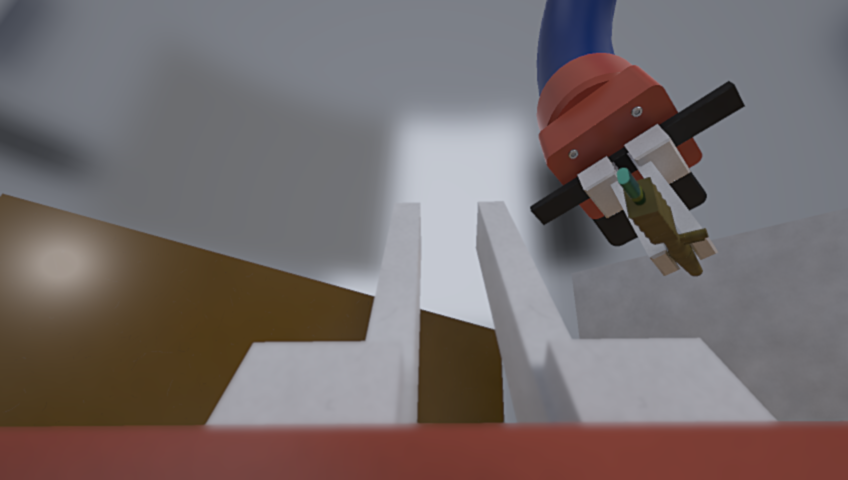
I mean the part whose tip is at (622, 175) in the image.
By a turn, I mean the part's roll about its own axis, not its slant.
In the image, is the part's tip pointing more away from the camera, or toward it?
toward
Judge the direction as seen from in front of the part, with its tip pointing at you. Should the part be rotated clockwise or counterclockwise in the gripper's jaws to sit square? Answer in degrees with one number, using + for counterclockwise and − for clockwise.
16.0
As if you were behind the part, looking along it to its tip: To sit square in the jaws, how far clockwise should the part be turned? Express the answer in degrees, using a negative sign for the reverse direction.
16.0
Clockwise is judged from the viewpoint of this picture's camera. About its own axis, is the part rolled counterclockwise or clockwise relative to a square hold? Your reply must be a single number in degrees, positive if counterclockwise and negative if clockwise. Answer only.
-16.0
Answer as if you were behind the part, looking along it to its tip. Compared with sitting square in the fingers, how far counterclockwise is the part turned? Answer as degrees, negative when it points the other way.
16.0
